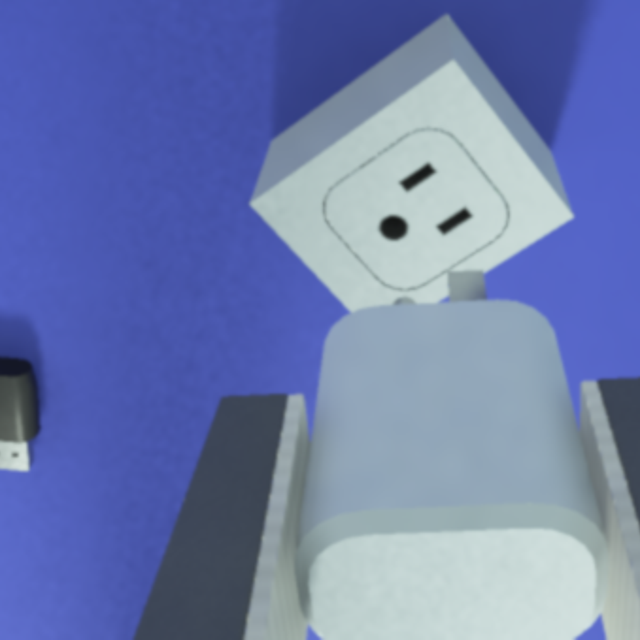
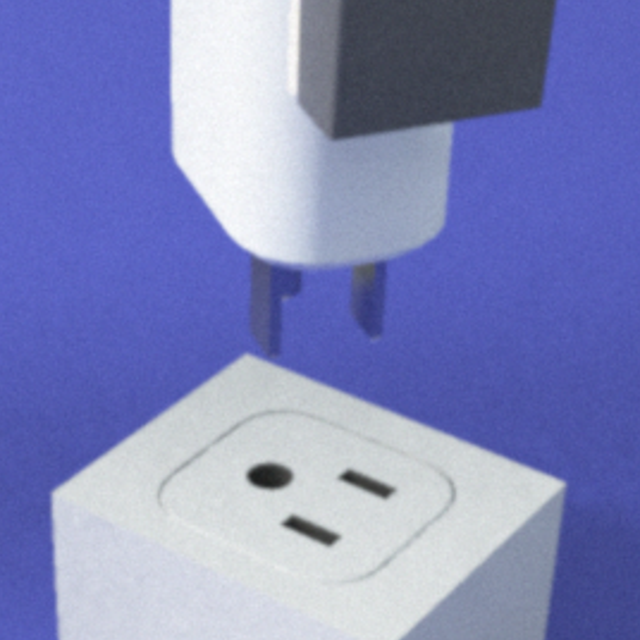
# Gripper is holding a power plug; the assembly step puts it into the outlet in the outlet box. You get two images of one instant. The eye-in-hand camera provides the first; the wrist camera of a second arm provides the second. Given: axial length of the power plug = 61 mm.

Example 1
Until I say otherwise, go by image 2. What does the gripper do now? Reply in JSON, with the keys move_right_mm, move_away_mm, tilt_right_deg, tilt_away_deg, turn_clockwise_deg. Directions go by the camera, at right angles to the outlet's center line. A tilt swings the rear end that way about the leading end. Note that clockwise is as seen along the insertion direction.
{"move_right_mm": 1.8, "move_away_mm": 4.4, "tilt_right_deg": 0, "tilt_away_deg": 0, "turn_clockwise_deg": -34}
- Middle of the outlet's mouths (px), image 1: [416, 212]
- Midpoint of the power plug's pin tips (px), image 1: [437, 304]
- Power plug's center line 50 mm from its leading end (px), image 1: [448, 520]
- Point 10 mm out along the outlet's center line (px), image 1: [416, 236]
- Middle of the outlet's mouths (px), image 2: [306, 492]
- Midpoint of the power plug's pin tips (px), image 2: [299, 315]
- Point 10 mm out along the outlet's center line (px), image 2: [309, 428]
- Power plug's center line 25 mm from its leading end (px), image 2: [307, 122]
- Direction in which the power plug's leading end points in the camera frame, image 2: [0.01, 0.80, 0.60]
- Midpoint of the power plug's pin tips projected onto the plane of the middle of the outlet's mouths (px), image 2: [291, 511]
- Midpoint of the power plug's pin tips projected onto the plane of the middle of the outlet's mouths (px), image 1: [433, 226]
